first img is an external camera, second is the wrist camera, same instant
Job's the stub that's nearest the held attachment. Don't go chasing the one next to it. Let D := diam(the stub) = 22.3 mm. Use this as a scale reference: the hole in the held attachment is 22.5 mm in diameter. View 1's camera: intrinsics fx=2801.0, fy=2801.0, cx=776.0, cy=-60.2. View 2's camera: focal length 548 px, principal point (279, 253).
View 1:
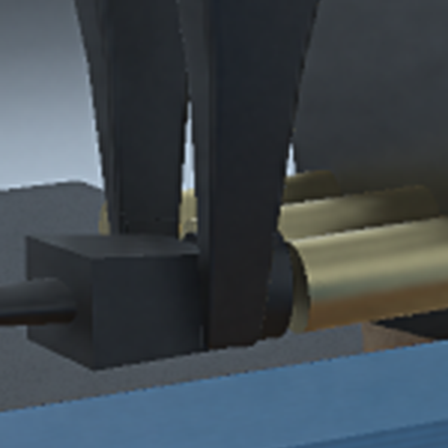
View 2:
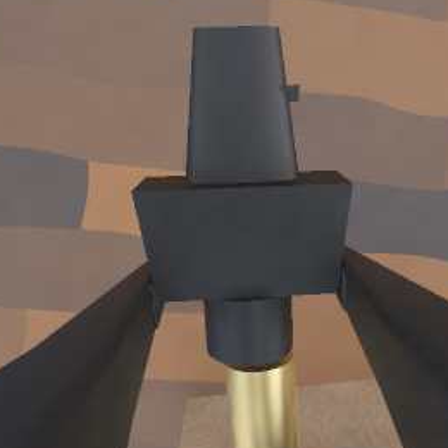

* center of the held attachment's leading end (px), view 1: (275, 281)
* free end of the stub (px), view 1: (292, 287)
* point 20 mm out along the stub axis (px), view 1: (212, 300)
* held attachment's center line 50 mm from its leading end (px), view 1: (66, 299)
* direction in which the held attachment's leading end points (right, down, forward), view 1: [0.87, -0.02, 0.49]
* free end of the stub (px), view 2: (258, 356)
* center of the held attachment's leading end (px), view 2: (250, 346)
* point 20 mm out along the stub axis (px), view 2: (253, 296)
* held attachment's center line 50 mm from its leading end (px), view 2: (243, 186)
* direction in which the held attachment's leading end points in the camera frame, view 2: [0.02, 0.96, 0.29]
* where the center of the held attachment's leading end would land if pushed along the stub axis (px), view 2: (251, 360)
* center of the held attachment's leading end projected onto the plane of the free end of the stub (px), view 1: (294, 278)
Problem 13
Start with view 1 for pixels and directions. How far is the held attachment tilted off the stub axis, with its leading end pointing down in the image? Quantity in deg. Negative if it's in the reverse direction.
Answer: +4
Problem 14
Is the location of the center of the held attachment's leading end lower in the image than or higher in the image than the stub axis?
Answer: higher
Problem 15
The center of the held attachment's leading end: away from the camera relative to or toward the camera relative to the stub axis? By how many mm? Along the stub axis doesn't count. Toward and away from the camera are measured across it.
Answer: toward, 2.7 mm
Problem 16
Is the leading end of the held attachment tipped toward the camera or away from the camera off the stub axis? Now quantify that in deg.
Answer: toward, 2 degrees
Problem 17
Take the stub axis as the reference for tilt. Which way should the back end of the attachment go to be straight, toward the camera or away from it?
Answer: Toward the camera, by 2°.
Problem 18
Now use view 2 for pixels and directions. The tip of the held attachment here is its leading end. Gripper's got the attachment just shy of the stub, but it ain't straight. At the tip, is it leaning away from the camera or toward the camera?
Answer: Away
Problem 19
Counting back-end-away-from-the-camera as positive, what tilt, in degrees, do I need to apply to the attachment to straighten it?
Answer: 4 degrees
